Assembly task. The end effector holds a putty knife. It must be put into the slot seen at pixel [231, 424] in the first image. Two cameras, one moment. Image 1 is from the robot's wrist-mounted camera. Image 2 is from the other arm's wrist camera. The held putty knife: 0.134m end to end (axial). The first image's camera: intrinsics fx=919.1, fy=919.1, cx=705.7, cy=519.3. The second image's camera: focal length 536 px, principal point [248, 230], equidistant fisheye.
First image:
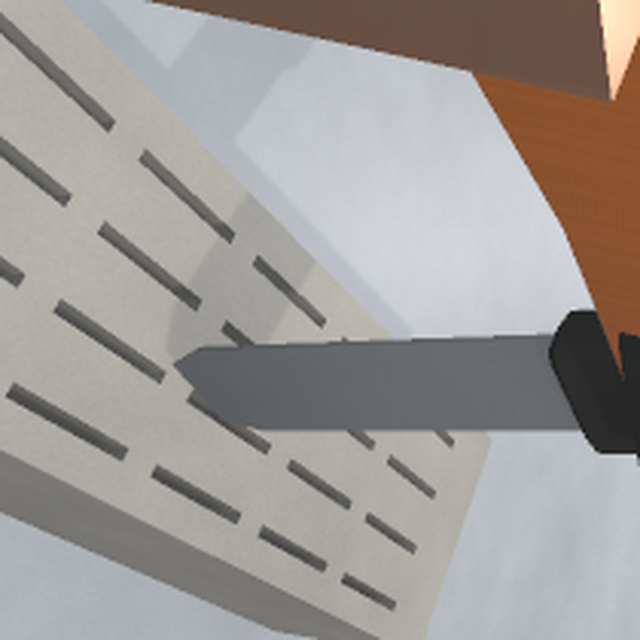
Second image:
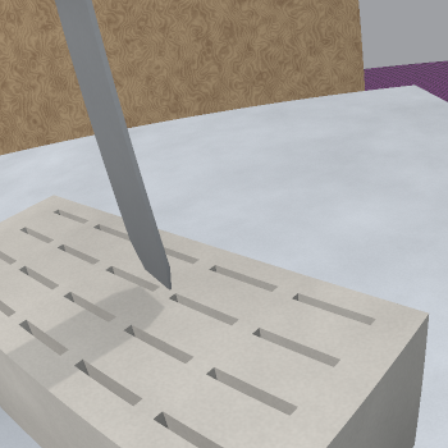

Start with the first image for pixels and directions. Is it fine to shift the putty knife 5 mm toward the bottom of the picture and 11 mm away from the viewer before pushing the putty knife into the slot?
No. Swing the putty knife's tail end 4° toward the bottom of the picture and 2° toward the viewer, pivoting on its leading end. Roll it 14° anticlockwise, as seen from its tail end. Then make that move, and guide it straight in.
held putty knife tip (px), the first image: [198, 391]
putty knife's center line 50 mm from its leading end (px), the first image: [443, 387]
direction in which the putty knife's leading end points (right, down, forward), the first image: [-0.96, -0.03, 0.29]
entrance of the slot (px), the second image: [131, 278]
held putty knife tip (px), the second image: [157, 278]
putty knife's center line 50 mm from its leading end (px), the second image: [97, 91]
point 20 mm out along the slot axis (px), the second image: [113, 212]
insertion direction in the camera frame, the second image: [0.12, 0.87, 0.47]
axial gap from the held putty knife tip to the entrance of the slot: 4 mm
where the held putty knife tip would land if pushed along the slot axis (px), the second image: [160, 291]
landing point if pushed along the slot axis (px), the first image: [182, 390]
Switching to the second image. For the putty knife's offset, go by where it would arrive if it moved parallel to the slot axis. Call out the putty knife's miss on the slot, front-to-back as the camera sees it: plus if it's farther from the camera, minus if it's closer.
-10 mm
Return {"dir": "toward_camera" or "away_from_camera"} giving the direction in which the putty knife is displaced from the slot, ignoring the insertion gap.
{"dir": "toward_camera"}
